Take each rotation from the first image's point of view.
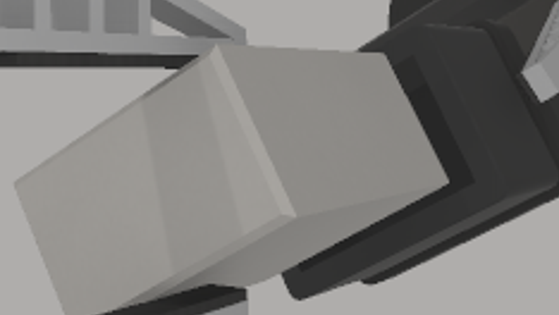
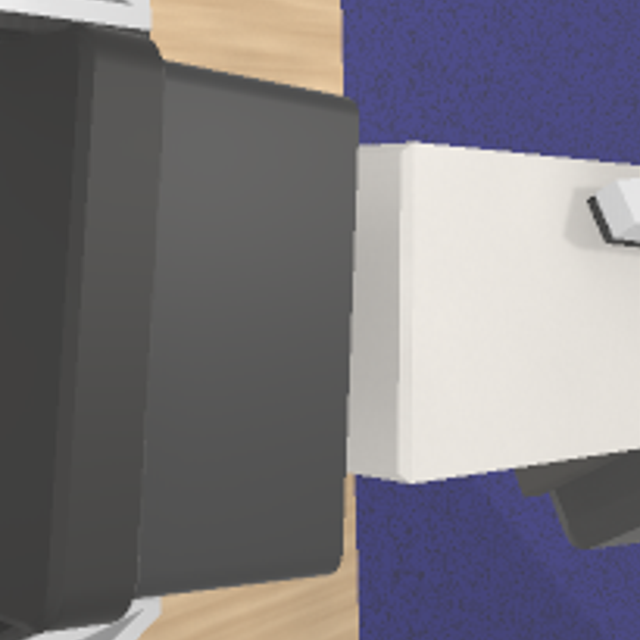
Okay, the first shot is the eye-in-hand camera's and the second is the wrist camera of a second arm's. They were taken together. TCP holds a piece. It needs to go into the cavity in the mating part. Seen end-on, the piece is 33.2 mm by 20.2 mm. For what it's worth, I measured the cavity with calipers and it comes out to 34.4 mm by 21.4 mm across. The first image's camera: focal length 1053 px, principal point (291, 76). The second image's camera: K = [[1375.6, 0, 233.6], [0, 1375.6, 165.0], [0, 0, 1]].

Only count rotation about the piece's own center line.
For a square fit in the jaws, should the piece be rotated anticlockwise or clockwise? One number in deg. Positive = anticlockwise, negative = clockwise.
-28.6
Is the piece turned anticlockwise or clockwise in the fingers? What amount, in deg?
anticlockwise, 28.6 degrees
